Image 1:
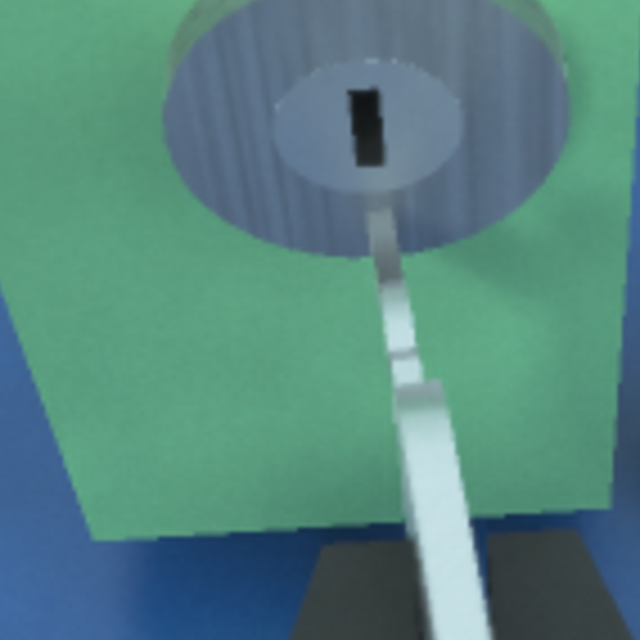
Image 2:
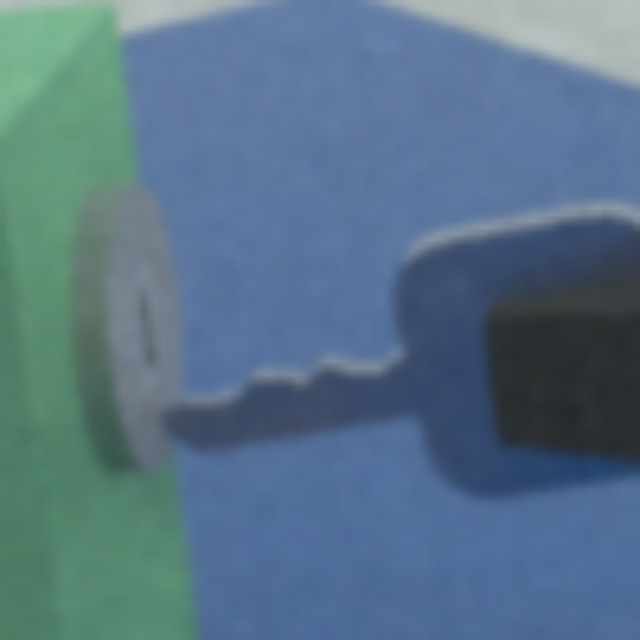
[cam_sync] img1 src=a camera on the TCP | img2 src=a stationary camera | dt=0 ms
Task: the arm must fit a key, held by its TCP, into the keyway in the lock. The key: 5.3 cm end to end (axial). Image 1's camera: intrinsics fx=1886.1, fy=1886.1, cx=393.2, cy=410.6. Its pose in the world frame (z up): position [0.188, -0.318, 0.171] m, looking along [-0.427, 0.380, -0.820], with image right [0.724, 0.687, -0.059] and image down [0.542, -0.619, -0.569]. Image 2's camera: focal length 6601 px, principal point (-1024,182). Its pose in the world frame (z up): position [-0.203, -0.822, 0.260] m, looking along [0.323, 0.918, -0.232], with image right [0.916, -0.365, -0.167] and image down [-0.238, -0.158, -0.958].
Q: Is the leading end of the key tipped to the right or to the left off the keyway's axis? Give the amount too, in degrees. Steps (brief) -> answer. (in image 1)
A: Leading end at (379,222)
30 mm back along its center line: (432,531)
If it were straight, that would be at (395,560)
The difference has a component of 37.2 px to the right
At about 14.96 px/mm, that's 37.2 / 14.96 = 2.5 mm
Its rear end leans asin(2.5 / 30) = 5° that way, so its leading end points to the left
So: 5° left

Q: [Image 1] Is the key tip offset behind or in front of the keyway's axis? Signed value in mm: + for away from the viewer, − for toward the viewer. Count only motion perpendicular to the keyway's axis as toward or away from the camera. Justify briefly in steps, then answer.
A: Image 1: leading end at (379,222), keyway at (367,128)
Image 2: leading end at (162,420), keyway at (145,327)
Let g be the gap along the axis, d the offset away from image 1's camera, and s the offset to the right in image 1
s ≈ 0.6 mm
In image 1 it looks 7.1 mm out along the axis: 0.73 g + 0.69 d = 7.1
In image 2 it looks 9.5 mm across the axis (down is positive): 0.97 d - 0.25 s = 9.5
Solving: g = 0.3 mm, d = 9.9 mm
So: 9.9

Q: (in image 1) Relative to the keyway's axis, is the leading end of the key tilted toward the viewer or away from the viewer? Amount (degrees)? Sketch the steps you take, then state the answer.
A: Leading end at (379,222)
30 mm back along its center line: (432,531)
If it were straight, that would be at (395,560)
The difference has a component of 24.6 px toward the viewer
At about 7.66 px/mm, that's 24.6 / 7.66 = 3.2 mm
Its rear end leans asin(3.2 / 30) = 6° that way, so its leading end points away from the viewer
So: 6° away
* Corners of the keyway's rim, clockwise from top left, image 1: (347,90), (379,87), (386,165), (356,167)
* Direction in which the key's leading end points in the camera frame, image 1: [-0.12, -0.75, 0.65]
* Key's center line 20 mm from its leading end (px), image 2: (357,386)
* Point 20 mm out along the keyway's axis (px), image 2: (342,317)
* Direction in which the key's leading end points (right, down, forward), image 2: [-0.92, 0.18, 0.35]
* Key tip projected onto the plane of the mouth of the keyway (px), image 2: (158,420)
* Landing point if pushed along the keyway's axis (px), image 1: (379,218)
